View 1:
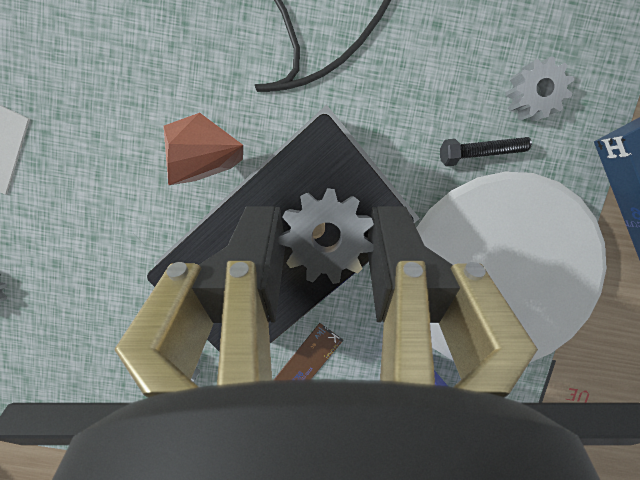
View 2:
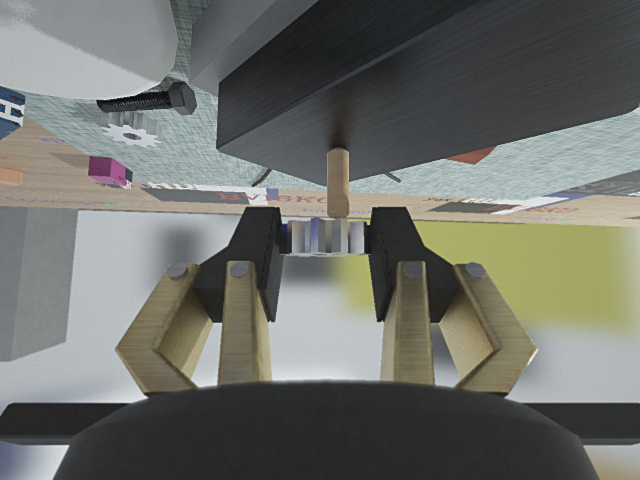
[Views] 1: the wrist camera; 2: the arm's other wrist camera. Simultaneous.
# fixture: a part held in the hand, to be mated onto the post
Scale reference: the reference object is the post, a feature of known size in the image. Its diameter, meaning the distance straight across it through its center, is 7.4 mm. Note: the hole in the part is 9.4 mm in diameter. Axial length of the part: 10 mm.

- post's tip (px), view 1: (314, 228)
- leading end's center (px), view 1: (326, 233)
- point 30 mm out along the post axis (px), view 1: (309, 244)
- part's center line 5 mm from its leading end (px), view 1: (326, 235)
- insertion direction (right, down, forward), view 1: [0.00, -0.16, 0.99]
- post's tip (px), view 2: (338, 217)
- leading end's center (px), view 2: (325, 225)
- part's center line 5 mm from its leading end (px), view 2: (325, 240)
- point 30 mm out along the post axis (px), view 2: (338, 308)
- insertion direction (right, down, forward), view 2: [0.00, -0.99, 0.11]
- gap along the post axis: 3.0 mm
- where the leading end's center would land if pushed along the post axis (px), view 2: (325, 216)
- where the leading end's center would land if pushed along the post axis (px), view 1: (326, 232)

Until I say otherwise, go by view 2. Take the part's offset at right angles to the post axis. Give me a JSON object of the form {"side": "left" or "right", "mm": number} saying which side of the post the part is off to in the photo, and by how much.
{"side": "left", "mm": 4.3}

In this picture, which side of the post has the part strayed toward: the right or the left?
It has strayed toward the left.

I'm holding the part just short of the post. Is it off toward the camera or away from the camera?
It's off toward the camera.

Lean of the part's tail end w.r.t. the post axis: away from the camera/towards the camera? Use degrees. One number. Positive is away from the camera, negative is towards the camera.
0
